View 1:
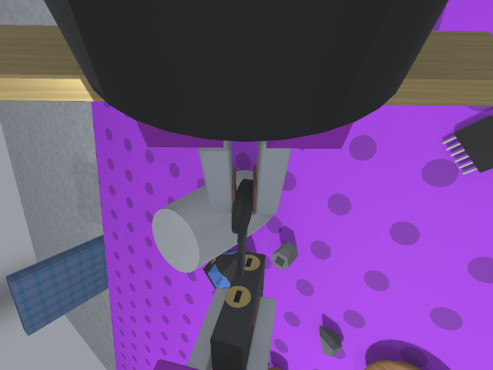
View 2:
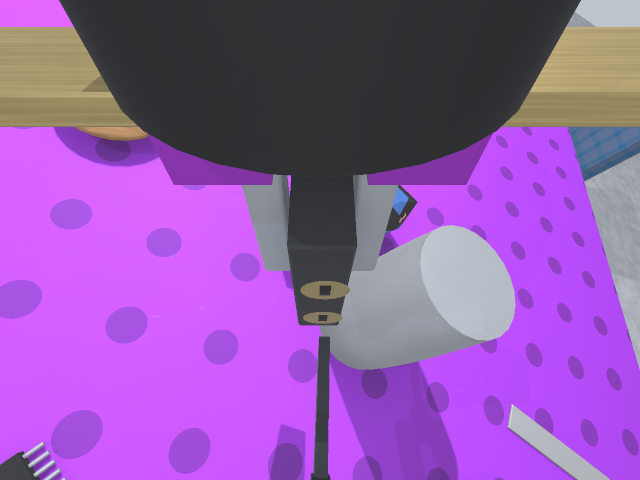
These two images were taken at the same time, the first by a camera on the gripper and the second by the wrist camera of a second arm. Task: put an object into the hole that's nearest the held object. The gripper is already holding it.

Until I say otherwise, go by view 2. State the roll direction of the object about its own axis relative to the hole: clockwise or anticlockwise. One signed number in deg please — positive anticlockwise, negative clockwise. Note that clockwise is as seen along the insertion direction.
-2
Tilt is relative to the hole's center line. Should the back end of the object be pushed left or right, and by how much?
Right, 2°
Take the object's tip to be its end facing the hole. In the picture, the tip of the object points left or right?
right
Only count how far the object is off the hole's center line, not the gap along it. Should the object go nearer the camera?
Yes
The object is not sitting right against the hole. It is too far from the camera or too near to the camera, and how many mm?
Too far from the camera, by 2.6 mm.
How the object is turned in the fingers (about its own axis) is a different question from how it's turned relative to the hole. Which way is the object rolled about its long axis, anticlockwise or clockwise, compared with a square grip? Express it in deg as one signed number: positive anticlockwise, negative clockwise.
-16
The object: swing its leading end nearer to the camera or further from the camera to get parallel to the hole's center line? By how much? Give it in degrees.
0°
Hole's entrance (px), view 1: (237, 296)
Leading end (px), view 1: (239, 275)
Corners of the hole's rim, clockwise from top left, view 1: (237, 289), (242, 291), (238, 303), (233, 301)
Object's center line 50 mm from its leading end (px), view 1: (245, 183)
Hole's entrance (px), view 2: (325, 290)
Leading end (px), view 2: (324, 337)
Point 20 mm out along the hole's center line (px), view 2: (325, 371)
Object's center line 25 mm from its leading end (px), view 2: (320, 455)
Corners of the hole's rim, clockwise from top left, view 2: (319, 285), (331, 285), (330, 295), (319, 295)
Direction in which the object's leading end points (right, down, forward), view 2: [0.04, -0.86, 0.50]
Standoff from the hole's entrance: 11.6 mm
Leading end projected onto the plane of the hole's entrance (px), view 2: (324, 294)
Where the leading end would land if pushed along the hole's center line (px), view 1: (239, 292)
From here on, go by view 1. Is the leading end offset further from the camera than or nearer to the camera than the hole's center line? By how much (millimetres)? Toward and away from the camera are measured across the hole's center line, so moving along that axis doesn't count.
Further, 2.5 mm
